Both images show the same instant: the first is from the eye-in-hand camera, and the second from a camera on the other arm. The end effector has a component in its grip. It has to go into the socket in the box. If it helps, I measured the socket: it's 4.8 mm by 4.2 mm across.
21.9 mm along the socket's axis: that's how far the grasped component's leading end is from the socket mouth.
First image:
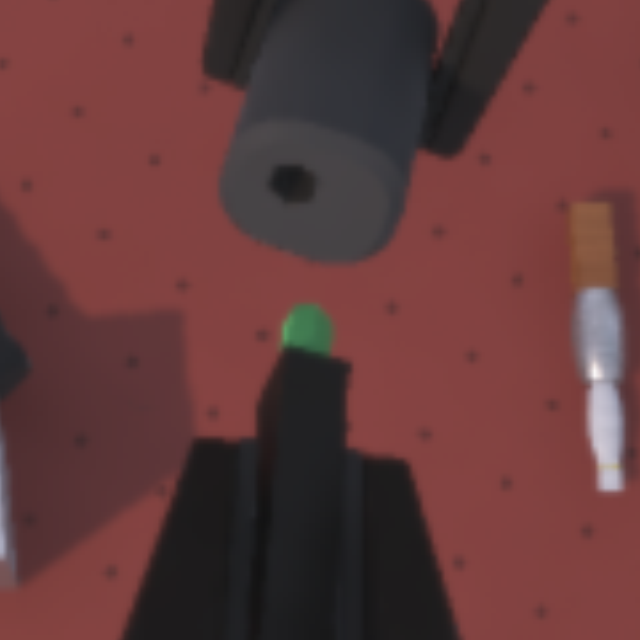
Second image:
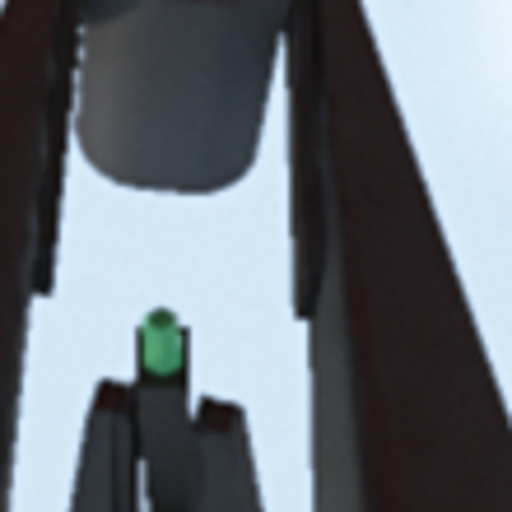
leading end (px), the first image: [308, 315]
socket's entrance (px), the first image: [294, 184]
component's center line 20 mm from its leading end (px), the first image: [294, 499]
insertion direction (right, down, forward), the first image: [0.05, -0.54, 0.84]
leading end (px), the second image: [161, 318]
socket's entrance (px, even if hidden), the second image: [145, 144]
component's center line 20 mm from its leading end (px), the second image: [165, 411]
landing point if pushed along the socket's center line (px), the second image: [180, 196]
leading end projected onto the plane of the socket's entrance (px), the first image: [347, 152]

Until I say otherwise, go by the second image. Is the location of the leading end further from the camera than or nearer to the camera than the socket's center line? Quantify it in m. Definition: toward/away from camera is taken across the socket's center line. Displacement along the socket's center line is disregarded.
0.0051 m nearer

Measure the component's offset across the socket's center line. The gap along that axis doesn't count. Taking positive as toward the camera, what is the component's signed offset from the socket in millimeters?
+5.1 mm

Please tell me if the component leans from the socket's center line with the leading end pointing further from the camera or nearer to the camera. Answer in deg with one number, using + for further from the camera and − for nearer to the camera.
0

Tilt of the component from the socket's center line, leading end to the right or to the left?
left

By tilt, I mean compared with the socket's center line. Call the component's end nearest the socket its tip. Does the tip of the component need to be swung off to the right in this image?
Yes.

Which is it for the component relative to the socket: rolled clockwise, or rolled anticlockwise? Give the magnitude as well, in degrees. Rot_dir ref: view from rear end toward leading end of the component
Can't tell exactly from this view: somewhere between 16° clockwise and 14° anticlockwise. A closer look or another angle would help.

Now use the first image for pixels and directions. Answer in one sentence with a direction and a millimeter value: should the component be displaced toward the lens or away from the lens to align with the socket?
It should be displaced 5.0 mm away from the lens.

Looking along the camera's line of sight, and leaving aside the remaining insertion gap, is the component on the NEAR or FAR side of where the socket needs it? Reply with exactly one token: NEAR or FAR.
NEAR
